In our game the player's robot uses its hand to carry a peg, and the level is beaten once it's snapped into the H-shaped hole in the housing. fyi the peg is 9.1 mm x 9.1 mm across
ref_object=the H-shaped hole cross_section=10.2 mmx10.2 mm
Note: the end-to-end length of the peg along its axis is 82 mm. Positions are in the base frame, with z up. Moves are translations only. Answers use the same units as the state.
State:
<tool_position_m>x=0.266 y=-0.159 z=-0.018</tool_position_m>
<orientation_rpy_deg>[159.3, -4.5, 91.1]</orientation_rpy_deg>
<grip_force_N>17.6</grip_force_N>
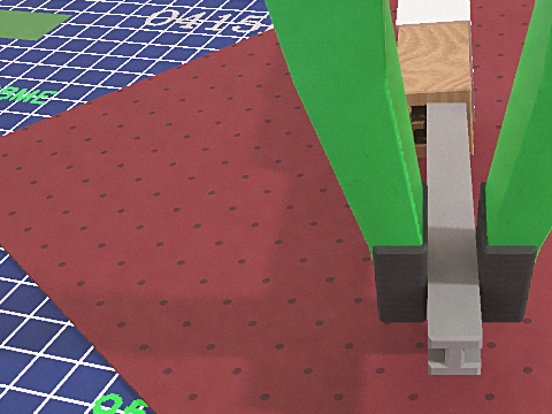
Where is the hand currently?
x=0.266 y=-0.159 z=-0.018
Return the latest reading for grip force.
17.6 N
